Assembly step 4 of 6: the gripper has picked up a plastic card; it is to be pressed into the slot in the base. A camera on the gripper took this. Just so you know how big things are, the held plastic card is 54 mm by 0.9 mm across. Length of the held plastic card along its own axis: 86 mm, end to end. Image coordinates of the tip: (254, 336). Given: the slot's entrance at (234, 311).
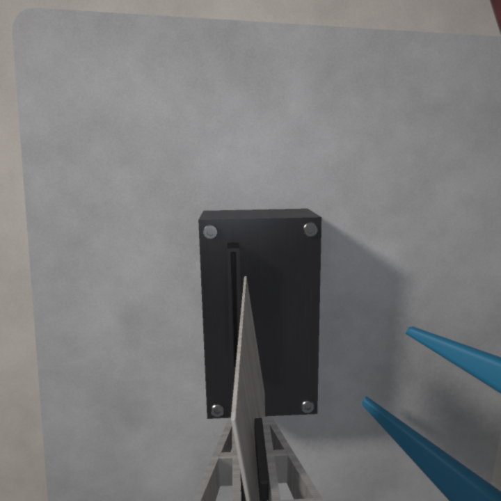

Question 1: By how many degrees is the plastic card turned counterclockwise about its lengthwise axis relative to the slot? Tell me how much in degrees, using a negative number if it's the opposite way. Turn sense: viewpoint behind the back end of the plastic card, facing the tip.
7

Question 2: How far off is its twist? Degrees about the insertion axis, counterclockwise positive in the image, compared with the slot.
+7

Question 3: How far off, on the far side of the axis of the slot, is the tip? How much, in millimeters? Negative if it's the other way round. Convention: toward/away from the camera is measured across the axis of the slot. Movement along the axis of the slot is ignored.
5.5

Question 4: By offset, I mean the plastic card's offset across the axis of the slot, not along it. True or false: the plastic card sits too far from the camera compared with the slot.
True

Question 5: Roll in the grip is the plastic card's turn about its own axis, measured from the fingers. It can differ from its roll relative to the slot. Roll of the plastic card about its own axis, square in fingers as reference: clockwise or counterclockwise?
Counterclockwise

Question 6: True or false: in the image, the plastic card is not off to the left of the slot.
True

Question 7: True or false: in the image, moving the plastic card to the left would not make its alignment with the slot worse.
True

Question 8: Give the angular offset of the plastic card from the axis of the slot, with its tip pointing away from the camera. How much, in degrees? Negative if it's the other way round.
-4

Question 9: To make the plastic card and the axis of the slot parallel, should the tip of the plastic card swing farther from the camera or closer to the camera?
Farther

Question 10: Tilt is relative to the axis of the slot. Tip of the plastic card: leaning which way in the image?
Right

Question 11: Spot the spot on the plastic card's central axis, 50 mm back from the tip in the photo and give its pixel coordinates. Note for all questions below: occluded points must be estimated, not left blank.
(253, 415)

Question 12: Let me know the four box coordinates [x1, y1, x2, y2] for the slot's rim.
[231, 255, 237, 365]

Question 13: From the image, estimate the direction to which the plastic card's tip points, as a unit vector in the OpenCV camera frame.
[0.01, -0.28, 0.96]

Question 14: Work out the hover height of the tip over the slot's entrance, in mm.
16.6 mm

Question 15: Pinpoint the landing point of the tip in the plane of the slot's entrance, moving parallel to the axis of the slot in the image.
(252, 321)
